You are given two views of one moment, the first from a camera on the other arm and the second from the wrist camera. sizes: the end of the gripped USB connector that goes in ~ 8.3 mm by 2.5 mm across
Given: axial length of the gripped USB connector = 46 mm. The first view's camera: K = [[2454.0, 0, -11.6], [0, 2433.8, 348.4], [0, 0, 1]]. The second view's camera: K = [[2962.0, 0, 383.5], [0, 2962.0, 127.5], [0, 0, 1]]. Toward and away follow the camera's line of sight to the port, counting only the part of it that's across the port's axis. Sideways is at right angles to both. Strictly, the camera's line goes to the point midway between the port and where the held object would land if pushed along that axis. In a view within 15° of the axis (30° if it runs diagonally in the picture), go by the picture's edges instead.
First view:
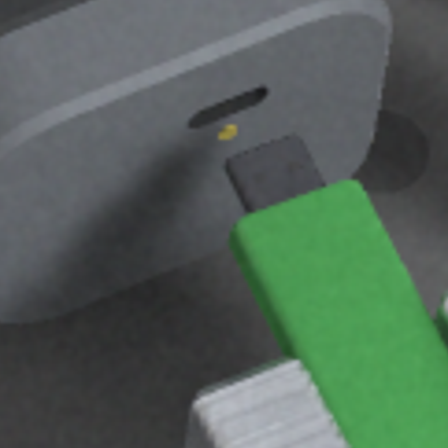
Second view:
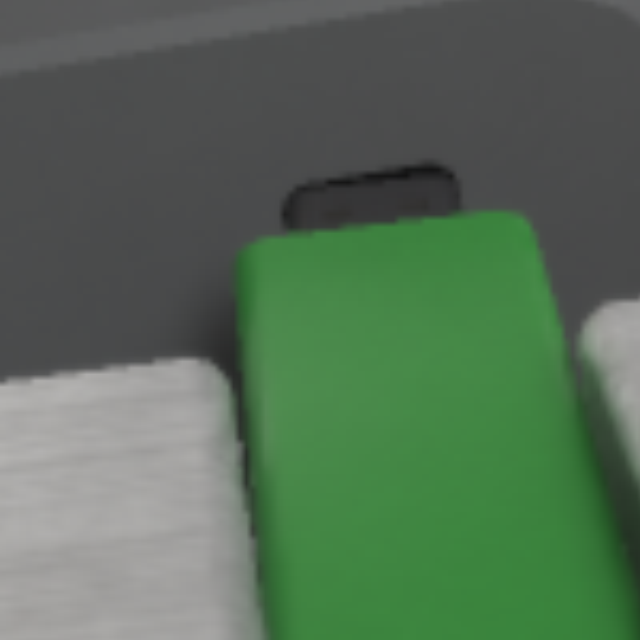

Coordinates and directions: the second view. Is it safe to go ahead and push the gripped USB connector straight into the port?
No. Swing the gripped USB connector's back end 2.2 degrees to the right and 4.0 degrees toward the viewer, pivoting on its tip. Twist it 2.6 degrees anticlockwise, as seen from its back end. Shift the gripped USB connector 3.0 mm away from the viewer. Then guide it straight in.

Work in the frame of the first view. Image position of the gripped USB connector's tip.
(261, 150)

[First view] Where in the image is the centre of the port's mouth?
(228, 107)

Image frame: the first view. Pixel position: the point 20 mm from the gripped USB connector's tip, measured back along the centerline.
(349, 322)

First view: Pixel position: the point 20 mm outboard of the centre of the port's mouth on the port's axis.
(320, 265)

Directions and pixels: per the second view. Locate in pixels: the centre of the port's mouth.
(371, 203)

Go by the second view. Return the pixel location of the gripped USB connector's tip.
(372, 203)

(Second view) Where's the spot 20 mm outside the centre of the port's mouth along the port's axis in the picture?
(416, 368)

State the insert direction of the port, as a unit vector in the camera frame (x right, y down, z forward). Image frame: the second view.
[-0.11, -0.34, 0.93]

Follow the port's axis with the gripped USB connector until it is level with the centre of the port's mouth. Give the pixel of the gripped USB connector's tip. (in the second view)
(357, 149)

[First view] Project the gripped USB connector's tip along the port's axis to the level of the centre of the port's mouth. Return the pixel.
(227, 92)

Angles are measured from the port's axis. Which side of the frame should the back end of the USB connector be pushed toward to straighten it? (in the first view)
Right

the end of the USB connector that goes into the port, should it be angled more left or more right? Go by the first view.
left
